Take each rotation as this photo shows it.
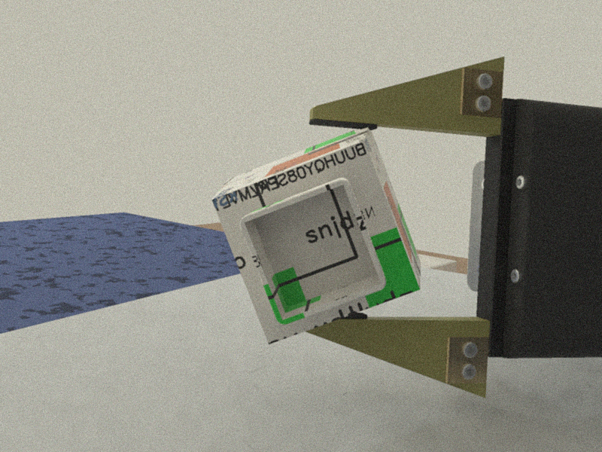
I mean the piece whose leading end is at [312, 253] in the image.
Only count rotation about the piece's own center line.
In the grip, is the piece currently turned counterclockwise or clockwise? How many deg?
Counterclockwise, 24°

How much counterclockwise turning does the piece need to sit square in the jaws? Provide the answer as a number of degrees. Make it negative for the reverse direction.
-24
